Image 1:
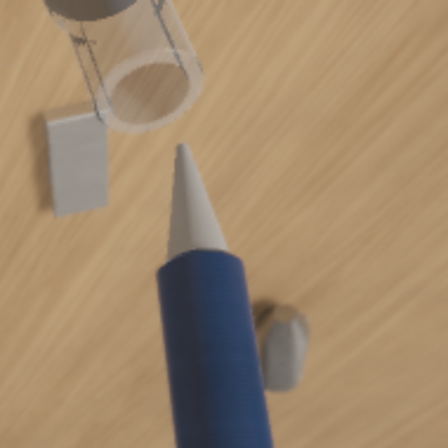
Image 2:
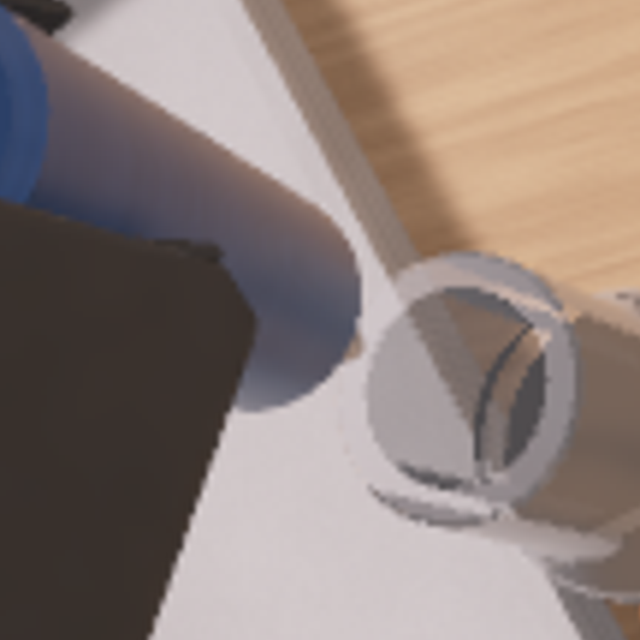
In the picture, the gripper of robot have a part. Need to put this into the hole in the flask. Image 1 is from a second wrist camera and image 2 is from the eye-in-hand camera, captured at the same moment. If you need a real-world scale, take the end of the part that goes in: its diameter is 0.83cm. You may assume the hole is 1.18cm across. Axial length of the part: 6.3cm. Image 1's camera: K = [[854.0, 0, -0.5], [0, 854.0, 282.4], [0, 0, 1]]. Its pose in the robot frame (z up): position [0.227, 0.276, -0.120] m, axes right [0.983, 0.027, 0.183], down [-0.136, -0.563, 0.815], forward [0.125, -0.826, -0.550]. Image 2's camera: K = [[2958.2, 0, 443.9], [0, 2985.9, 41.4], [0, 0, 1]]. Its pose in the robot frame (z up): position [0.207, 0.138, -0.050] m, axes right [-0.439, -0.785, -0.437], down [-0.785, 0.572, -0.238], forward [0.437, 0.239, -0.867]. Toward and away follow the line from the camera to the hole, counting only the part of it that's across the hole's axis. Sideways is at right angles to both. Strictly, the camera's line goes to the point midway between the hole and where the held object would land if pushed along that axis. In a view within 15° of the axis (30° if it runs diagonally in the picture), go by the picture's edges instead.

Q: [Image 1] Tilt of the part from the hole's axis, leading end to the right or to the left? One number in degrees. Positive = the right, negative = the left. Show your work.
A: Leading end at [182, 146]
30 mm back along its center line: [211, 356]
If it were straight, that would be at [259, 334]
The difference has a component of 53.7 px to the left
At about 8.66 px/mm, that's 53.7 / 8.66 = 6.2 mm
Its tail end leans asin(6.2 / 30) = 12° that way, so its leading end points to the right
Answer: 12
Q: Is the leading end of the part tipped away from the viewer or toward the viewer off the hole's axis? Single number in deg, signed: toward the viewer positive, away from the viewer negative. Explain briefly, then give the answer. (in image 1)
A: If it were straight, the part would be seen about 52° from end-on
It's seen about 58° from end-on
Its tail end leans 58 - 52 = 6° away from the viewer, so its leading end points toward the viewer
Answer: 6
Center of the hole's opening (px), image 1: [149, 94]
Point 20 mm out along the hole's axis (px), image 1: [192, 201]
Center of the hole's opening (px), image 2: [454, 387]
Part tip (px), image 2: [350, 345]
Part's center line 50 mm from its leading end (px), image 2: [28, 189]
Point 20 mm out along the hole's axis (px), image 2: [289, 334]
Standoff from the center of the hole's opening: 11.0 mm
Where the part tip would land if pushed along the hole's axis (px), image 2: [436, 373]
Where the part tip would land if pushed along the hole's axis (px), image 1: [159, 90]
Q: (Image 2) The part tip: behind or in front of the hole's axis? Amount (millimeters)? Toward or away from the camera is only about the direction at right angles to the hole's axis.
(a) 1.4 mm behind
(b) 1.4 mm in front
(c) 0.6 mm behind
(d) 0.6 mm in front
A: a
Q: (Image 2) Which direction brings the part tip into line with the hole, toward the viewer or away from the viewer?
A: Toward
